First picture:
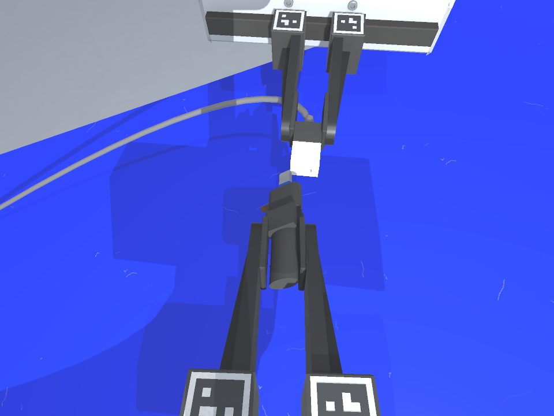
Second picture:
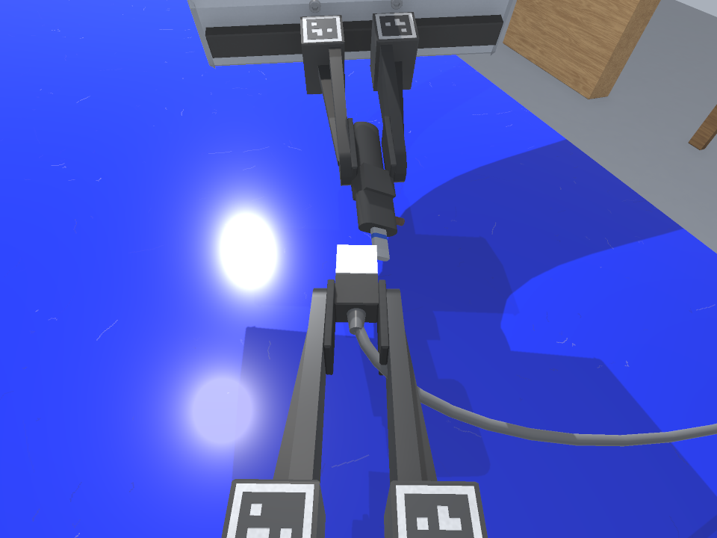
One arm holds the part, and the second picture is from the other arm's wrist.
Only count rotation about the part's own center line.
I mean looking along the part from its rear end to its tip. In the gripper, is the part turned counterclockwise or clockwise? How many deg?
31° counterclockwise
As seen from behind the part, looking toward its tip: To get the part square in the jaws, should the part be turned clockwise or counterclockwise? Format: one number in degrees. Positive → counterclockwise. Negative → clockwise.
-31
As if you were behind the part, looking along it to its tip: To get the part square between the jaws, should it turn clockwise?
Yes
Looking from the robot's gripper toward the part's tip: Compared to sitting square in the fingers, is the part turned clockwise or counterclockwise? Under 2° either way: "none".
Counterclockwise
